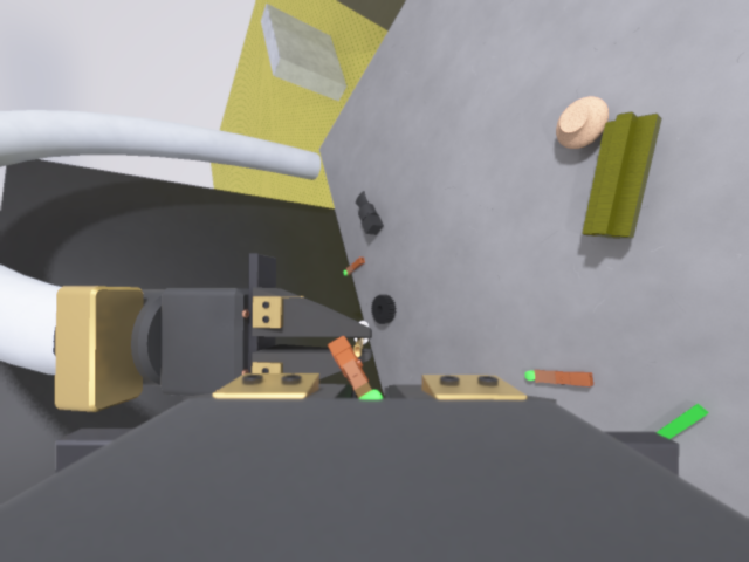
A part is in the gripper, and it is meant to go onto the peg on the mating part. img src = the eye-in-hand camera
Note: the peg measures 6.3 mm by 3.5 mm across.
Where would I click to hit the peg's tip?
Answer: (357, 351)

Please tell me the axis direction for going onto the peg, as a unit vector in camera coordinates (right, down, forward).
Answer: [-0.01, 0.00, 1.00]

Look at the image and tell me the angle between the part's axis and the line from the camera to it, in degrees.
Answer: 22.5 degrees

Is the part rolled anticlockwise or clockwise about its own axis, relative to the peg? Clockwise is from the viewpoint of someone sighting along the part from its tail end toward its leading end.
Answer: anticlockwise

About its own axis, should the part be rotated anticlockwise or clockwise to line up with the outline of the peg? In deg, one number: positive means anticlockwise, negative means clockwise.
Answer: -29.0

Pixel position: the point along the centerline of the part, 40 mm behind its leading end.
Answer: (361, 386)

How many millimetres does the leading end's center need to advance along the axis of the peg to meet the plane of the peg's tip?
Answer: Hard to tell from nearly end-on: probably 4 to 23 mm. A side view would settle it.

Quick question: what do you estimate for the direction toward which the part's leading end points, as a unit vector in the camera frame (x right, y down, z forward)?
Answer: [-0.28, -0.18, 0.94]

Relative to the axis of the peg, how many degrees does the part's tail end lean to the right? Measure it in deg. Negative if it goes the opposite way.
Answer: 15.6

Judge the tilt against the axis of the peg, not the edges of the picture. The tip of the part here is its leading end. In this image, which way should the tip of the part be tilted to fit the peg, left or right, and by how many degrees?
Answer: Right, 15.6 degrees

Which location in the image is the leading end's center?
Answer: (341, 349)

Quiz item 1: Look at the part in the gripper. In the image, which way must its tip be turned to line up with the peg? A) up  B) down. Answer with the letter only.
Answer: B

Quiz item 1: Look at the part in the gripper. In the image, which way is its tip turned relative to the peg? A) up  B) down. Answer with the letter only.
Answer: A

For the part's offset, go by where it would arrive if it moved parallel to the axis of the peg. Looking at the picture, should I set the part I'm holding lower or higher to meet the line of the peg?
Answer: lower

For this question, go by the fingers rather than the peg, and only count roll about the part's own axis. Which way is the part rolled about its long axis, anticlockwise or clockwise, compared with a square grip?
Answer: anticlockwise

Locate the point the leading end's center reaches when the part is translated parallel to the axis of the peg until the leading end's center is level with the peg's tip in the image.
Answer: (342, 346)

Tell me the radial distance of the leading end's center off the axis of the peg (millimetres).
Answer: 7.8 mm

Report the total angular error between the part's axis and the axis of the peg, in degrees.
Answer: 18.9 degrees
